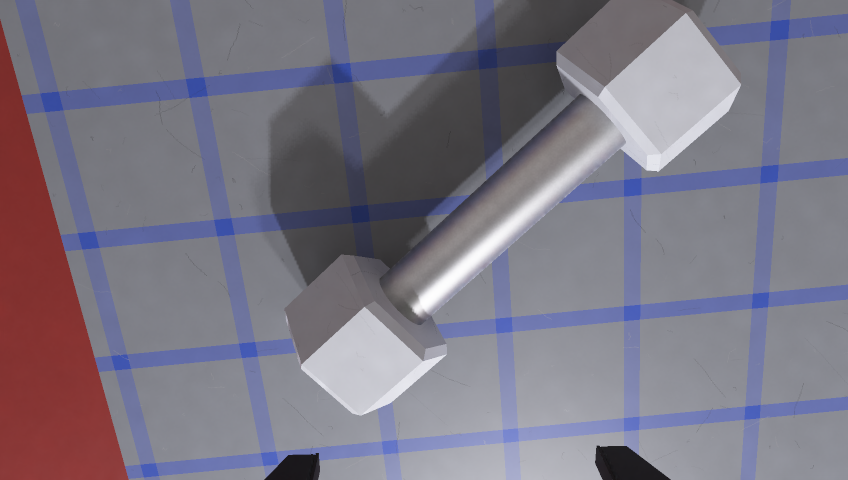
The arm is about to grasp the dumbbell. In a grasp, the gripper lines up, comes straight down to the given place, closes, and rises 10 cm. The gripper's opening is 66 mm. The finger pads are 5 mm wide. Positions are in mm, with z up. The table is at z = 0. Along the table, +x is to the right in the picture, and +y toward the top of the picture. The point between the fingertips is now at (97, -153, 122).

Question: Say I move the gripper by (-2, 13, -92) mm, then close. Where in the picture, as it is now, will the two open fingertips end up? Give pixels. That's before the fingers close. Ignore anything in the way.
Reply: (346, 276) and (522, 272)

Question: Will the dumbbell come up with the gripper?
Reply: No
